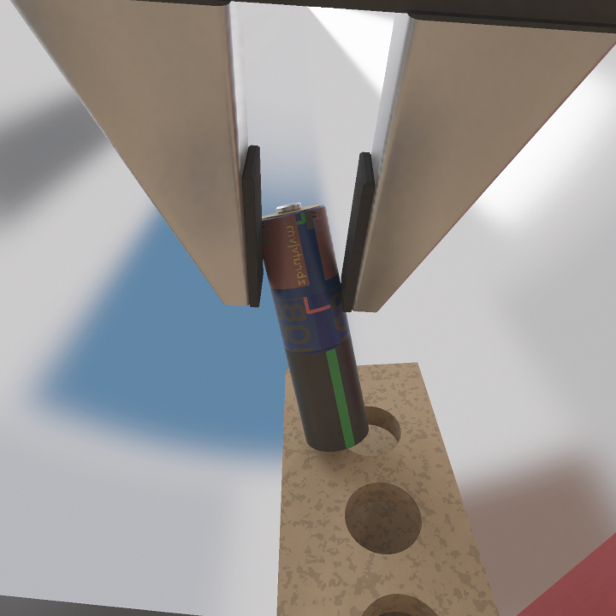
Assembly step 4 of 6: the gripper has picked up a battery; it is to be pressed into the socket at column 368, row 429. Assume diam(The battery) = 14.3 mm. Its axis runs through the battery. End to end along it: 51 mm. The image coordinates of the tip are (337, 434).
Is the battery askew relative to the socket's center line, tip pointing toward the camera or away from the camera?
toward

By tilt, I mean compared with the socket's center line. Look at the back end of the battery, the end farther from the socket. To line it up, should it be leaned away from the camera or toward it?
Toward it

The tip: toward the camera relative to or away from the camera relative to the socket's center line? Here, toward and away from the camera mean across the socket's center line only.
toward

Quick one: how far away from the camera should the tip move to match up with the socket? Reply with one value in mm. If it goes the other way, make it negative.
3.6

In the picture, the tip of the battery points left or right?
right
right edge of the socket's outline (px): (401, 430)
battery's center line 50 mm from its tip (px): (289, 211)
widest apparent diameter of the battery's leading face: 64 px
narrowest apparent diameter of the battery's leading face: 34 px
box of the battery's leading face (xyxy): [306, 417, 369, 453]
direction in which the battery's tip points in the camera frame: [0.20, 0.94, 0.26]
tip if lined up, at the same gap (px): (369, 422)
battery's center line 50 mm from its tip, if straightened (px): (330, 228)
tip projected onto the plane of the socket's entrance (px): (337, 441)
